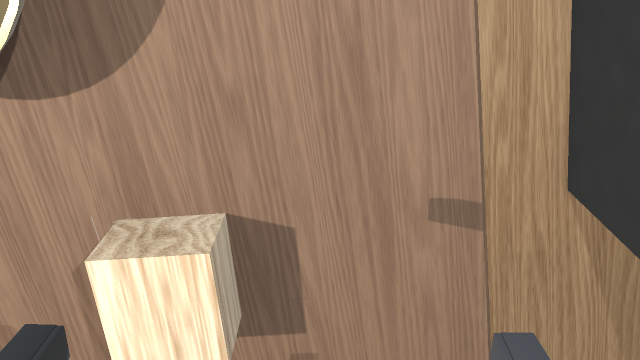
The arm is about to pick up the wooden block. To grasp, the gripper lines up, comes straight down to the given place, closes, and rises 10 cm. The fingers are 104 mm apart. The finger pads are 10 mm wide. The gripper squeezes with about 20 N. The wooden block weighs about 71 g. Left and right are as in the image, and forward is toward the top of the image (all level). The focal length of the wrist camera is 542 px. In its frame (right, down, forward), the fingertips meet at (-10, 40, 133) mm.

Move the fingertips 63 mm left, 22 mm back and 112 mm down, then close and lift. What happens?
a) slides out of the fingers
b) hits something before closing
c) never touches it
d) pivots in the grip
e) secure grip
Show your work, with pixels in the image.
Open fingertips: (47, 216) and (276, 220)
Their height above the table: 14 mm
Way in: clear.
The fingers overlap it by 25 mm from their tips.
They meet a corner or a slope.
That's too steep for friction to hold.
Answer: a
